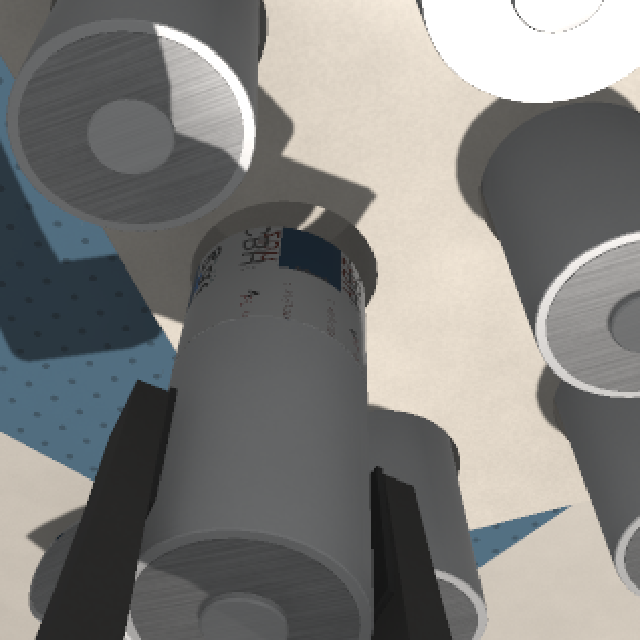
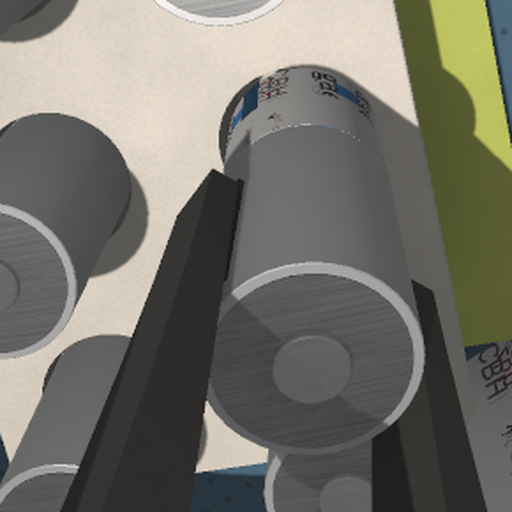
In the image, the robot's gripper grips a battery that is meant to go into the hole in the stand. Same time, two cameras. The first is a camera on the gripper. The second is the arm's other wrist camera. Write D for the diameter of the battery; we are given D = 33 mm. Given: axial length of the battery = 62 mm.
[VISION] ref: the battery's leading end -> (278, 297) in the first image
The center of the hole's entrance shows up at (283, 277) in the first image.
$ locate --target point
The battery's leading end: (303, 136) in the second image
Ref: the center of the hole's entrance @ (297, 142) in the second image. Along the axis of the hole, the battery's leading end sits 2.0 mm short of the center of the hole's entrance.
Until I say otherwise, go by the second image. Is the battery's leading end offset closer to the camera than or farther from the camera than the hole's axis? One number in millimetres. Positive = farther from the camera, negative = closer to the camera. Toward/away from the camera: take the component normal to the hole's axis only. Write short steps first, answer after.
The second image: tip at (303, 136), hole at (297, 142)
The first image: tip at (278, 297), hole at (283, 277)
Let g be the gap along the axis, d the offset away from the second image's camera, and s the offset to the right in the second image
s ≈ 1.2 mm
In the second image it looks -1.5 mm out along the axis: 0.48 g + 0.88 d - 0.01 s = -1.5
In the first image it looks 3.5 mm out along the axis: 0.66 g - 0.75 d + 0.02 s = 3.5
Solving: g = 2.1 mm, d = -2.8 mm
So: -2.8
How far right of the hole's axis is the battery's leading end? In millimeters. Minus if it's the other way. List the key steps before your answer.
Tip at (303, 136), hole at (297, 142)
Gap along the axis ≈ 2.0 mm
Pushed straight in, it lands at (304, 131)
Its miss has a component of 5.2 px right
Scale that way ≈ 4.48 px/mm
Offset = 5.2 / 4.48 = 1.2 mm
So: 1.2
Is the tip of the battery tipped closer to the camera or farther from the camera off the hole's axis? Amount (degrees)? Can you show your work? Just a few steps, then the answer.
If it were straight, the battery would be seen about 28° from end-on
It's seen about 31° from end-on
Its tail end leans 31 - 28 = 3° farther from the camera, so its tip points closer to the camera
So: 3° closer
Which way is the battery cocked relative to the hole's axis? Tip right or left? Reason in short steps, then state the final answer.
Tip at (303, 136)
50 mm back along its center line: (309, 306)
If it were straight, that would be at (286, 294)
The difference has a component of 25.0 px right
At about 6.35 px/mm, that's 25.0 / 6.35 = 3.9 mm
Its tail end leans asin(3.9 / 50) = 4° that way, so its tip points left
So: Left
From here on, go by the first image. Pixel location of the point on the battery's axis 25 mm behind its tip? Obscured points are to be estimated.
(267, 399)
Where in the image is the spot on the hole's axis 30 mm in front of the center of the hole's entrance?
(286, 405)
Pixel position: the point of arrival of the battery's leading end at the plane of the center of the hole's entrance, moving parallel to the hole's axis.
(278, 289)
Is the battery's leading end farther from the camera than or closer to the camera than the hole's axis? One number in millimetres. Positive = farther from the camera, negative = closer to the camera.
2.9
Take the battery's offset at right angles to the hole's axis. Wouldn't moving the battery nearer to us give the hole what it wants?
Yes
